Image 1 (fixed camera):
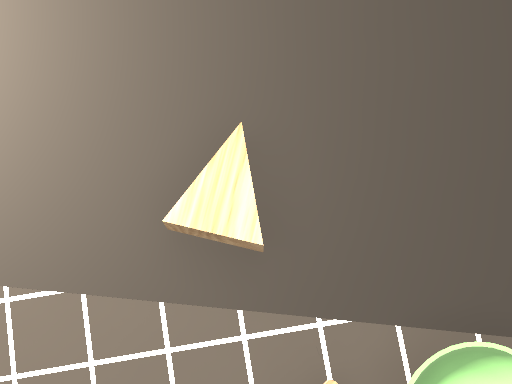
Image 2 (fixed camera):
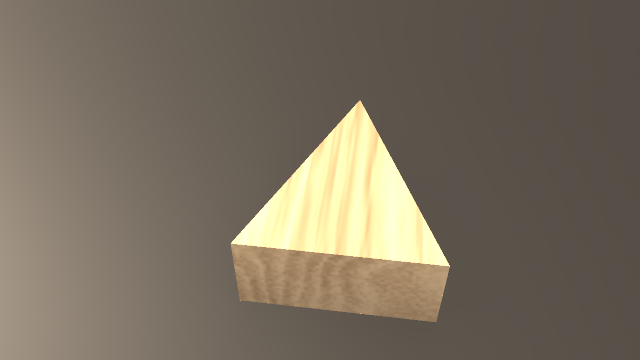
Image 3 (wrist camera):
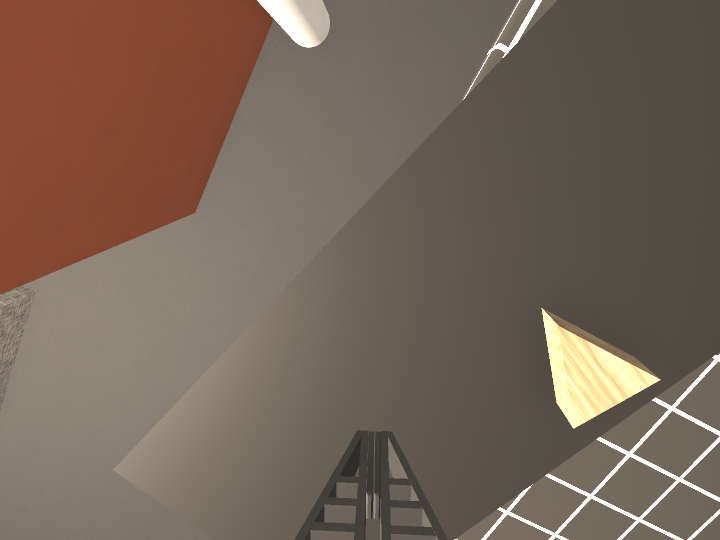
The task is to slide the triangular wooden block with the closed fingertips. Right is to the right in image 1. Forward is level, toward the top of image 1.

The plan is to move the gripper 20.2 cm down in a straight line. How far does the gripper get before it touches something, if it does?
About 19.5 cm
